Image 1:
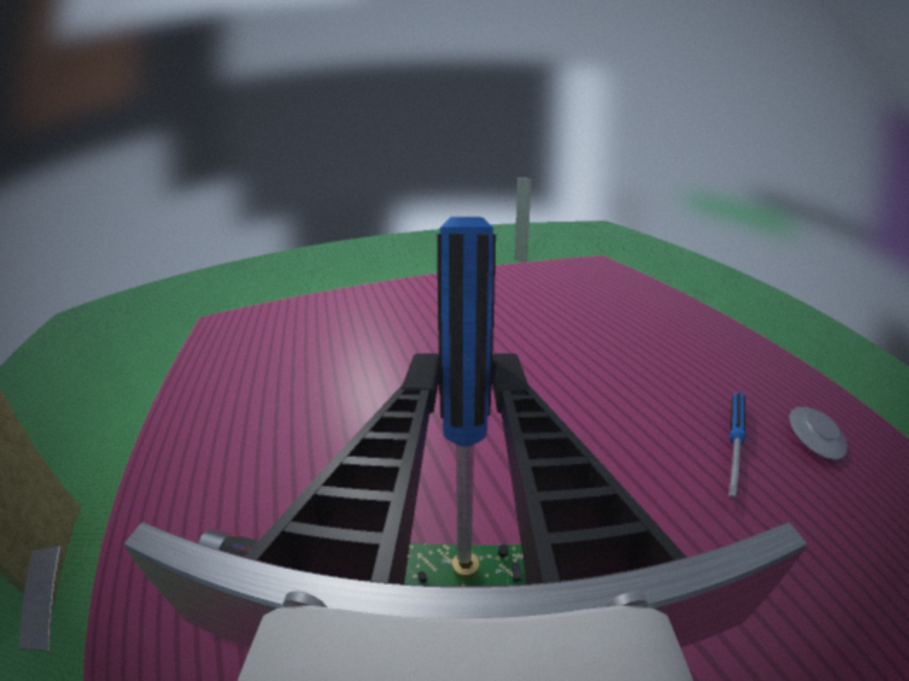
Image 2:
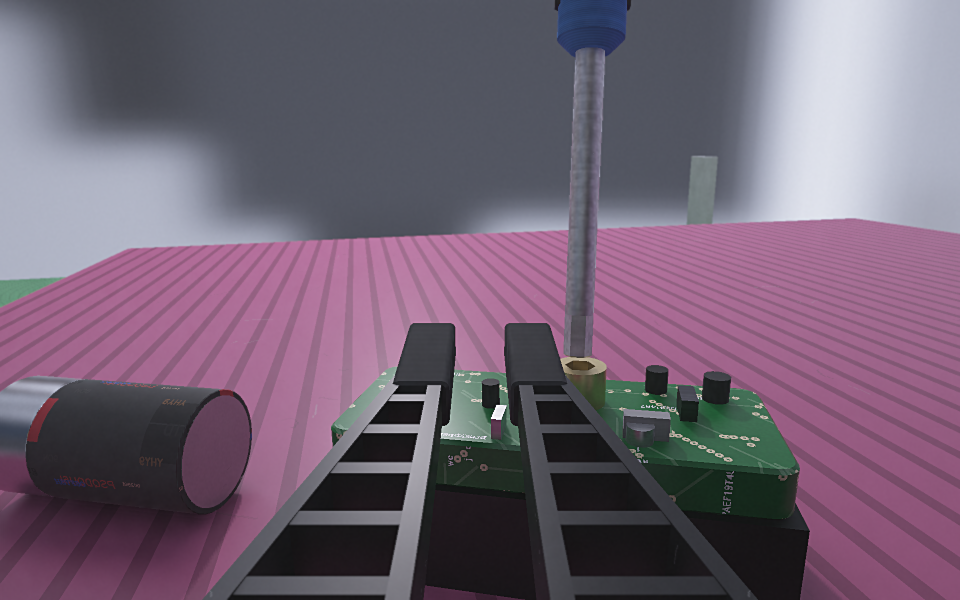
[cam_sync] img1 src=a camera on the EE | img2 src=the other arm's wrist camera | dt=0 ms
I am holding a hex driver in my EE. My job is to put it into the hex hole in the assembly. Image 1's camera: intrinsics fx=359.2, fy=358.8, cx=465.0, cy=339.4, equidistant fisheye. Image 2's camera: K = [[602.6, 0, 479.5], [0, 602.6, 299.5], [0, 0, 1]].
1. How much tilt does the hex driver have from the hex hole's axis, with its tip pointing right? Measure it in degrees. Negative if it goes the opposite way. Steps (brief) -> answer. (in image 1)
Tip at (464,559)
50 mm back along its center line: (464,483)
If it were straight, that would be at (463,501)
The difference has a component of 1.0 px right
At about 2.68 px/mm, that's 1.0 / 2.68 = 0.4 mm
Its upper end leans asin(0.4 / 50) = 0° that way
Answer: 0
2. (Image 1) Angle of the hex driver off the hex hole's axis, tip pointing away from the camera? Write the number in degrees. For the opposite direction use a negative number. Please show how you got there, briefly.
If it were straight, the hex driver would be seen about 25° from end-on
It's seen about 37° from end-on
Its upper end leans 37 - 25 = 12° away from the camera, so its tip points towards the camera
Answer: -12
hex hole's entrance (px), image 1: (465,563)
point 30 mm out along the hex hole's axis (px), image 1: (465,533)
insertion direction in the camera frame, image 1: [0.00, 0.87, 0.49]
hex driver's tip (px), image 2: (577,356)
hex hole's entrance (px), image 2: (580,365)
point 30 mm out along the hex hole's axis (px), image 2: (584,240)
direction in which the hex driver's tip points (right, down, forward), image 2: [-0.03, 1.00, 0.07]
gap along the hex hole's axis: 1.8 mm
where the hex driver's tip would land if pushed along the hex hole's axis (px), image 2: (577,363)
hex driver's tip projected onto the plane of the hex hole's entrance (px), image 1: (464,560)
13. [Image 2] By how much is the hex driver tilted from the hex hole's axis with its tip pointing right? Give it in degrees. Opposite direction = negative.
-1
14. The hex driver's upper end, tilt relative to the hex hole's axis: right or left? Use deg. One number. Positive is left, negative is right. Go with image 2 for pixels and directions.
-1
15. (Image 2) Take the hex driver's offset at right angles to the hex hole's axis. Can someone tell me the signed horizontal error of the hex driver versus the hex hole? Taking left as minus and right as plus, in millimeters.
-0.7 mm
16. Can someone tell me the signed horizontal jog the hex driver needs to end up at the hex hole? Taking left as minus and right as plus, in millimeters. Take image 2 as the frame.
+0.7 mm
